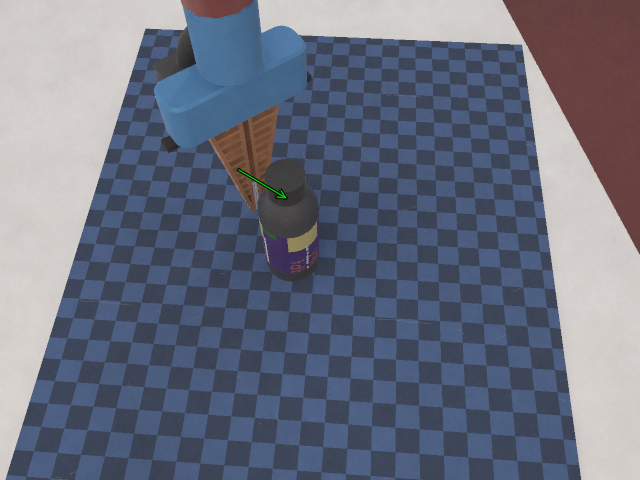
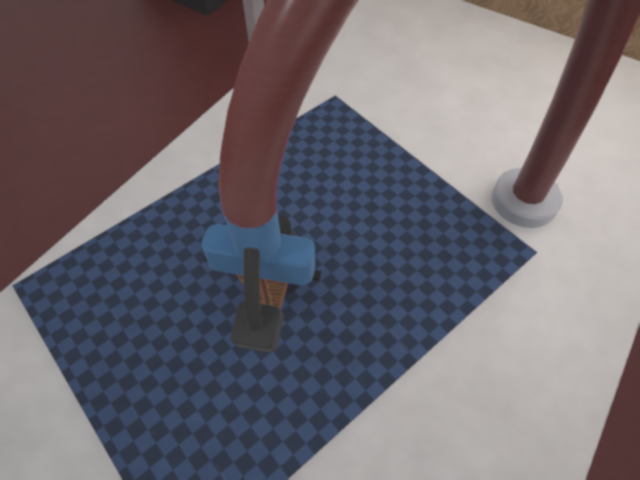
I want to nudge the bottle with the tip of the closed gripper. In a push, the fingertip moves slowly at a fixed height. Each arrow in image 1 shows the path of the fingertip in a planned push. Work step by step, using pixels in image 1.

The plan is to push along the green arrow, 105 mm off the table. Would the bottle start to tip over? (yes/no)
Center of mass: (289, 226)
Path: (238, 169) to (285, 197)
The push is 105 mm up, and the edge of the base is 22 mm past the center of mass.
Tipping takes table friction over about 0.2, and most tables have more.
Answer: yes
